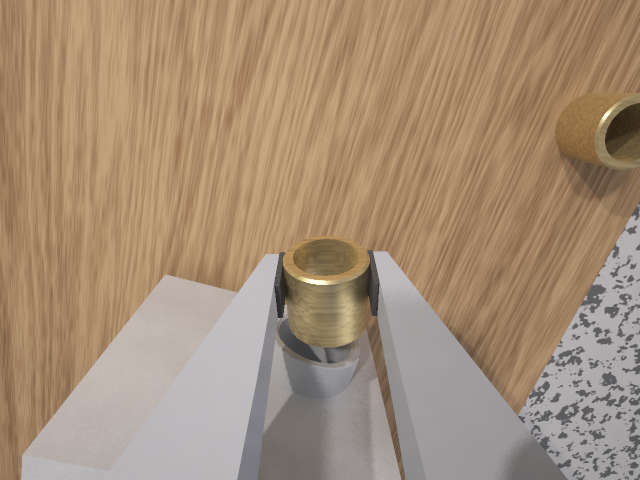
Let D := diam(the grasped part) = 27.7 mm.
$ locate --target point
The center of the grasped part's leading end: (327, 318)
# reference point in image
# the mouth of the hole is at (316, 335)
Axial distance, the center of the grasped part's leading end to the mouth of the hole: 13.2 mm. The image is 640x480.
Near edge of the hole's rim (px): (308, 356)

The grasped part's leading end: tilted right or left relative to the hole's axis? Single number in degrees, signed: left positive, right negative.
-16
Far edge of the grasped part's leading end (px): (333, 293)
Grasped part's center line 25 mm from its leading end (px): (326, 259)

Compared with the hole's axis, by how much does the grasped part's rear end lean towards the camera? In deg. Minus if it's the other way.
14

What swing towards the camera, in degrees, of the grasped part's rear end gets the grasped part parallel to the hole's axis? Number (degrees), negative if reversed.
-14
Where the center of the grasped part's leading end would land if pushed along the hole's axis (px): (316, 348)
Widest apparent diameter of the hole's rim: 76 px
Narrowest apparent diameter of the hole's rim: 42 px
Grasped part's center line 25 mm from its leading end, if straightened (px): (350, 255)
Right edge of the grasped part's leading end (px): (366, 324)

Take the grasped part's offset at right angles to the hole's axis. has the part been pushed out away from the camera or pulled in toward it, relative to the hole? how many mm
pulled in toward the camera, 7.9 mm

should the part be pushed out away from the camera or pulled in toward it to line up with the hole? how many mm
pushed out away from the camera, 7.9 mm
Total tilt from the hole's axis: 21°
